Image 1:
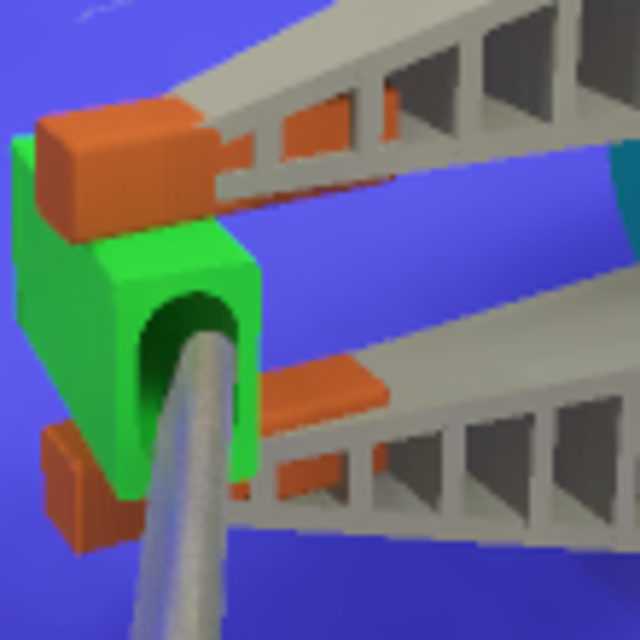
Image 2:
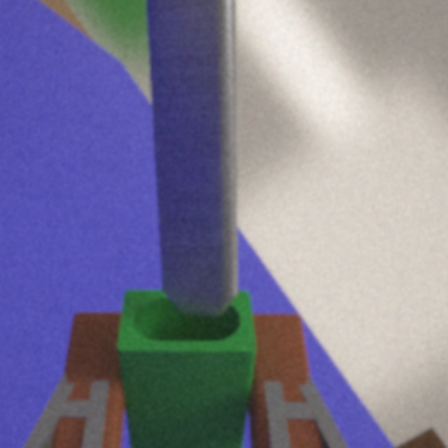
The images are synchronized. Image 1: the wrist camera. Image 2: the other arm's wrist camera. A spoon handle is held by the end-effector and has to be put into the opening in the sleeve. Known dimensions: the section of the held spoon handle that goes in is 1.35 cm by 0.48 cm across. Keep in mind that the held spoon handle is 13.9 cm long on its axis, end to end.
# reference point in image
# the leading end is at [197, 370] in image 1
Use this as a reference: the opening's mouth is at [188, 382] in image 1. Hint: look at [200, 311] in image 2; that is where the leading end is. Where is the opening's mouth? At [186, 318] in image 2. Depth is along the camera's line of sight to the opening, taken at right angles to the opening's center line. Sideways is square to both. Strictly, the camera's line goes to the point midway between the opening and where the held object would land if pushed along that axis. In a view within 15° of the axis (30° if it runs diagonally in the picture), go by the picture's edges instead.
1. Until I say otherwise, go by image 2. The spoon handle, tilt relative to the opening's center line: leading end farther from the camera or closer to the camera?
closer
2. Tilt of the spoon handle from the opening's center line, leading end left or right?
right
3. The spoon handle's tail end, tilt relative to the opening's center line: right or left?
left
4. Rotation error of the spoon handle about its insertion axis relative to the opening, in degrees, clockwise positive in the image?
+16.9
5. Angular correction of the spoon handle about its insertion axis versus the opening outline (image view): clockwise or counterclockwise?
counterclockwise
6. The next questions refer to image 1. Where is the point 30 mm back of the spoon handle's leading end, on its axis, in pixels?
[180, 568]
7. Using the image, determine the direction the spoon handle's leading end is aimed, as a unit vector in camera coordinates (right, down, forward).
[0.12, -0.29, 0.95]
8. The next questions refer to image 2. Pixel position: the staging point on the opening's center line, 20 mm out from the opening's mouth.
[187, 229]
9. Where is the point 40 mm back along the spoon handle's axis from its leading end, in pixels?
[192, 69]
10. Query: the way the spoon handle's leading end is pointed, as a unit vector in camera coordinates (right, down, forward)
[0.04, 0.94, 0.33]
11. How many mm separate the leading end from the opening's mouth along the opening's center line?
2 mm
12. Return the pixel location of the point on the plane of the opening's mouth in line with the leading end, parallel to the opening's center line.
[199, 319]
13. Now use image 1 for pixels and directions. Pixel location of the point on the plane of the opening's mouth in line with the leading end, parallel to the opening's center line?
[190, 360]
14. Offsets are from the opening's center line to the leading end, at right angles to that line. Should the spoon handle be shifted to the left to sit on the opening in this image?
Yes
